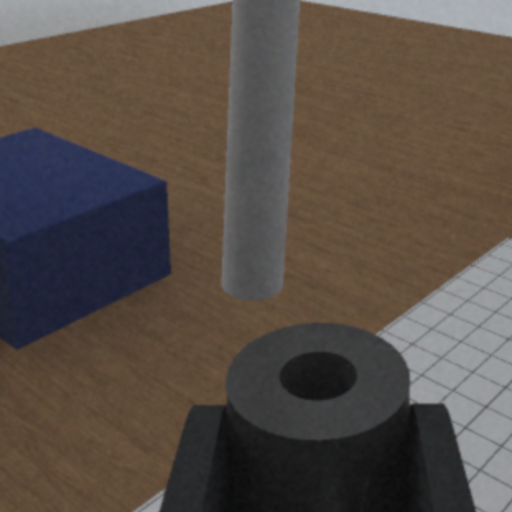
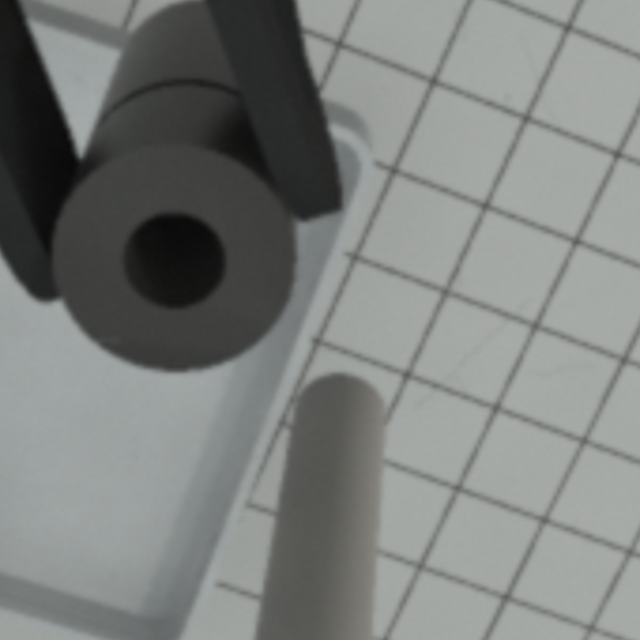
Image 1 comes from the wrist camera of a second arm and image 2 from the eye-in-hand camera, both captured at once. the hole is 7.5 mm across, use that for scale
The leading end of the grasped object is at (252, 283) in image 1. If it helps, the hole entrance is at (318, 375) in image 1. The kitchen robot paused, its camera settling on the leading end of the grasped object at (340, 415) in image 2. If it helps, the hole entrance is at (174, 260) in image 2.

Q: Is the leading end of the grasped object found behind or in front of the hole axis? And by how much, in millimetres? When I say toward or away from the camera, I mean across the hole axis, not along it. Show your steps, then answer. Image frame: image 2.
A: Image 2: tip at (340, 415), hole at (174, 260)
Image 1: tip at (252, 283), hole at (318, 375)
Let g be the gap along the axis, d the offset away from image 2's camera, and s the offset to the right in image 2
s ≈ 12.9 mm
In image 2 it looks 9.0 mm out along the axis: 0.38 g + 0.92 d - 0.11 s = 9.0
In image 1 it looks 9.7 mm out along the axis: 0.81 g + 0.54 d + 0.23 s = 9.7
Solving: g = 1.1 mm, d = 10.9 mm
So: Behind, 10.9 mm

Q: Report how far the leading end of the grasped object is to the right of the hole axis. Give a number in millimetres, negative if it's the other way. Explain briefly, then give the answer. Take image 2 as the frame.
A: Tip at (340, 415), hole at (174, 260)
Gap along the axis ≈ 1.0 mm
Pushed straight in, it lands at (340, 409)
Its miss has a component of 175.7 px to the right
Scale that way ≈ 13.58 px/mm
Offset = 175.7 / 13.58 = 12.9 mm
So: 12.9

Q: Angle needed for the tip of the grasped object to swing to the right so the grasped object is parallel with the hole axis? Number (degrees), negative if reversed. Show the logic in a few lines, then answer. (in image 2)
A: Tip at (340, 415)
20 mm back along its center line: (323, 557)
If it were straight, that would be at (343, 555)
The difference has a component of 20.3 px to the left
At about 15.6 px/mm, that's 20.3 / 15.6 = 1.3 mm
Its rear end leans asin(1.3 / 20) = 4° that way, so its tip points to the right
So: -4
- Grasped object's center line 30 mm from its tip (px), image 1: (265, 28)
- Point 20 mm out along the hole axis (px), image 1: (318, 182)
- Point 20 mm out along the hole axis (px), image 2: (151, 378)
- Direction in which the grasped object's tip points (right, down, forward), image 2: [0.06, -0.29, 0.95]
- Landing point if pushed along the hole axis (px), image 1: (252, 291)

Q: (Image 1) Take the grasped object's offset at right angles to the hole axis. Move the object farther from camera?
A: No
